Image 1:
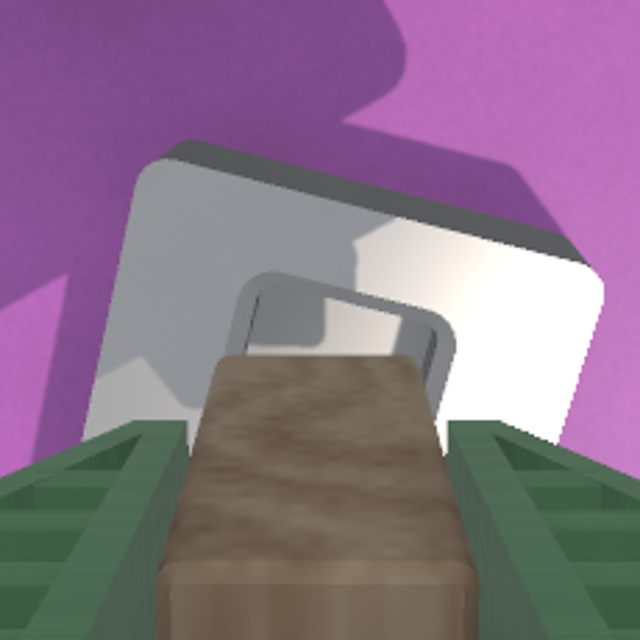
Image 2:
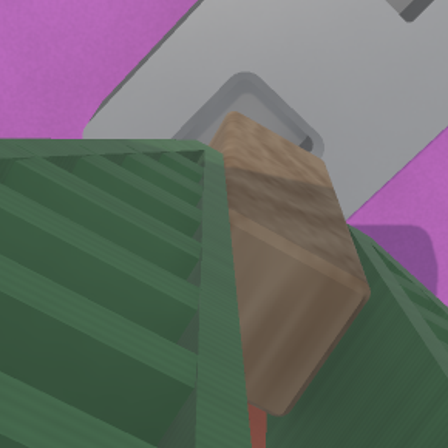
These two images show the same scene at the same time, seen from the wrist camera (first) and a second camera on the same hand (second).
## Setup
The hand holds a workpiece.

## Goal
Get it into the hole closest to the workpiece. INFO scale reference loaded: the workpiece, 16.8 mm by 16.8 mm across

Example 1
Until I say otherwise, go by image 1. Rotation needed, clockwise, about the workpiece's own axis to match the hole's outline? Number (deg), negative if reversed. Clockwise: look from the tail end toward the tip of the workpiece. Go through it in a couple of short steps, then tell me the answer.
Across its tip, its midline runs from (227,448) to (406,448)
Matched to the hole, that would run from (230,428) to (403,469)
So it's rolled about 14° counterclockwise
Answer: 14
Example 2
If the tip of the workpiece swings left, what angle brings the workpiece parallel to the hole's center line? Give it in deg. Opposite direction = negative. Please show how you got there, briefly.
Tip at (317,448)
30 mm back along its center line: (317,615)
If it were straight, that would be at (294,616)
The difference has a component of 22.8 px right
At about 16.34 px/mm, that's 22.8 / 16.34 = 1.4 mm
Its tail end leans asin(1.4 / 30) = 3° that way, so its tip points left
Answer: -3
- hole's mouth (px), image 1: (328,395)
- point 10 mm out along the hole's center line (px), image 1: (323,430)
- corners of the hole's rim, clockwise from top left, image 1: (259,284), (443,331), (394,502), (217,457)
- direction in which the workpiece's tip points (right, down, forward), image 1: [0.00, -0.27, 0.96]
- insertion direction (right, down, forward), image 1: [0.05, -0.27, 0.96]
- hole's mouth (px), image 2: (245,149)
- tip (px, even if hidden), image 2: (251,180)
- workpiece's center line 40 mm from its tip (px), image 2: (253,315)
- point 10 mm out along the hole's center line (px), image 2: (248,168)
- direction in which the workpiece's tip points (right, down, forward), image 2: [0.00, -0.27, 0.96]
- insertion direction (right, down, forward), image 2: [-0.04, -0.29, 0.96]
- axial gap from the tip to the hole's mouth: 15.1 mm
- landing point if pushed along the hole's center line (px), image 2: (247,150)
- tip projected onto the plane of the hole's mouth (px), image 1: (324,394)
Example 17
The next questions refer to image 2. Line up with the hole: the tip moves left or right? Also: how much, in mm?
left, 0.2 mm
